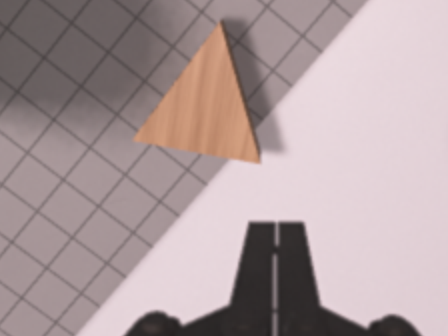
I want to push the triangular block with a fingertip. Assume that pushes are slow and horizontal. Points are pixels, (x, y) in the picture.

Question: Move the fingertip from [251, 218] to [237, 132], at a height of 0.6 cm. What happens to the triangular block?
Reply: It slides, and turns counterclockwise by about 20° (seen from above).
